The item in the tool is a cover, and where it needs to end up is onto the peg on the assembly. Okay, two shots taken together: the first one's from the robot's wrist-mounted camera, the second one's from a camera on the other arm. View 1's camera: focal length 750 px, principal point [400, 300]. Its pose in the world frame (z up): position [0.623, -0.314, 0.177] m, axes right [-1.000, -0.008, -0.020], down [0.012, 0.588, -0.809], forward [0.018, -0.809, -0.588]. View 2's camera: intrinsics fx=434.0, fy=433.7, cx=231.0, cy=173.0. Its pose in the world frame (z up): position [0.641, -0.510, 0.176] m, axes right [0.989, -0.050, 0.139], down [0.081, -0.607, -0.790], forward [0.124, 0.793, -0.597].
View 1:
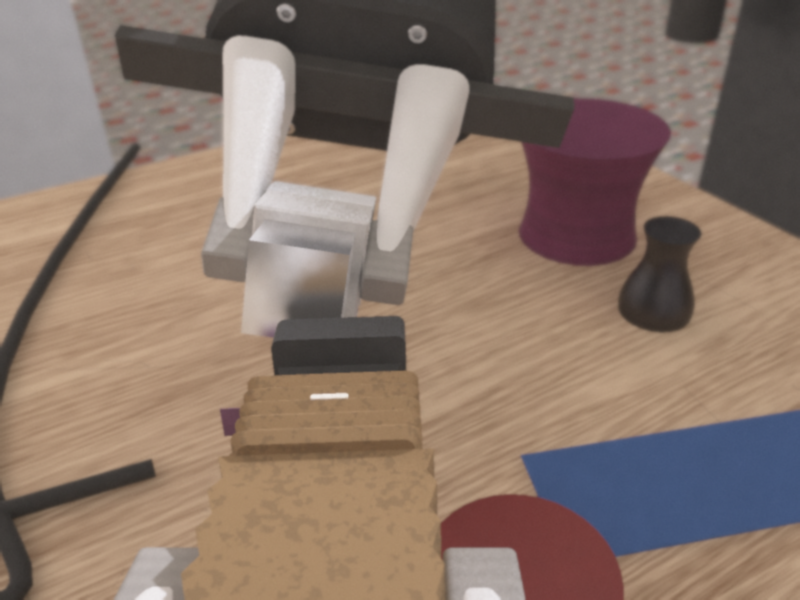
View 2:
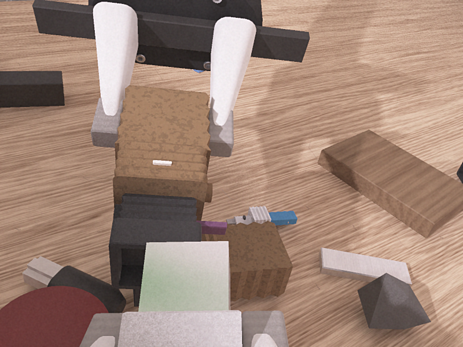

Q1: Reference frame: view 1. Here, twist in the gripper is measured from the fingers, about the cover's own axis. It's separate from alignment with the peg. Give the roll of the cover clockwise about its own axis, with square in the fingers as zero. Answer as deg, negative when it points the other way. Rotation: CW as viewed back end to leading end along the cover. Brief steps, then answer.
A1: Across its leading end, its midline runs from [282, 373] to [406, 369]
Square in the fingers, that would run from [282, 372] to [406, 370]
So it's rolled about 1° counterclockwise
So: -1
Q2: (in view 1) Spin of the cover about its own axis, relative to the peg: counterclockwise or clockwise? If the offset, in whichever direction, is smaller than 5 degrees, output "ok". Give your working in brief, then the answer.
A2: Across its leading end, its midline runs from [282, 373] to [406, 369]
Matched to the peg, that would run from [282, 364] to [405, 379]
So it's rolled about 11° counterclockwise
So: Counterclockwise
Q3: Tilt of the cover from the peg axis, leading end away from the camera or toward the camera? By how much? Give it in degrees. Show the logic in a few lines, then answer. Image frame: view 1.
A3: If it were straight, the cover would be seen about 25° from end-on
It's seen about 32° from end-on
Its back end leans 32 - 25 = 7° away from the camera, so its leading end points toward the camera
So: 7 degrees toward
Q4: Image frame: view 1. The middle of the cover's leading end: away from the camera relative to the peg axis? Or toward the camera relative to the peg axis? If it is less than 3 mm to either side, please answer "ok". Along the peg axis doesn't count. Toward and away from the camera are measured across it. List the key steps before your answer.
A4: View 1: leading end at [344, 371], peg at [294, 294]
View 2: leading end at [154, 269], peg at [191, 259]
Let g be the gap along the axis, d the offset away from view 1's camera, and s the offset to the right in view 1
s ≈ 13.9 mm
In view 1 it looks 10.1 mm out along the axis: 0.36 g + 0.93 d - 0.12 s = 10.1
In view 2 it looks -3.1 mm out along the axis: 0.91 g - 0.41 d - 0.11 s = -3.1
Solving: g = 3.4 mm, d = 11.3 mm
So: Away
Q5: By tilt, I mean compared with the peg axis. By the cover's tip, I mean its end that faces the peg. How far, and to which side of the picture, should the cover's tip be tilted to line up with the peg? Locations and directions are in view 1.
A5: 4° to the right
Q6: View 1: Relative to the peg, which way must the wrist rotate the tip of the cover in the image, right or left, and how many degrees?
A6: Right, 4 degrees
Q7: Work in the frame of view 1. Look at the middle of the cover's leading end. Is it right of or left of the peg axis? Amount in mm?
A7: 13.9 mm right
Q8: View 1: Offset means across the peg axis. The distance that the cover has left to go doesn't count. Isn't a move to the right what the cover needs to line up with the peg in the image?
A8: No
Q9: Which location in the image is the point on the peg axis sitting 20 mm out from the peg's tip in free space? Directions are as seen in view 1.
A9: [277, 332]
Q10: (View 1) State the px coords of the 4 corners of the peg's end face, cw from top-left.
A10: [249, 240], [349, 255], [337, 346], [241, 333]
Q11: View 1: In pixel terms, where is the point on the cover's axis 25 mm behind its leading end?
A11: [337, 449]
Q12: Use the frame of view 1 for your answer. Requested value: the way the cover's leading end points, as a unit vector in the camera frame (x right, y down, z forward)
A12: [-0.02, -0.45, 0.90]
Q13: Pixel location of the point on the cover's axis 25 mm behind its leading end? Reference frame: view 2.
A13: [159, 201]
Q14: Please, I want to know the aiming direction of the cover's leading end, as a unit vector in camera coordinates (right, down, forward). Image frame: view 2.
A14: [0.05, 0.73, -0.68]
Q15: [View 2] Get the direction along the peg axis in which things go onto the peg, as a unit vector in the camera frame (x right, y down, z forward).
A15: [0.01, 0.81, -0.59]
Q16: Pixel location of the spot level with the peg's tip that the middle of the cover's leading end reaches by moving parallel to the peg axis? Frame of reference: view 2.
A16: [153, 280]
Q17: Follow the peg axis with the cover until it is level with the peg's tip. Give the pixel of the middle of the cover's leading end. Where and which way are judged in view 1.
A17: [345, 364]
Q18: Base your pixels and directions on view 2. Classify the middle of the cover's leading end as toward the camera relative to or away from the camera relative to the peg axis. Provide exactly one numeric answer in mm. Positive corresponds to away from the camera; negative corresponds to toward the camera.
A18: 15.2
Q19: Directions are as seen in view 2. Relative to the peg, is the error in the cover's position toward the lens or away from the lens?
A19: Away from the lens
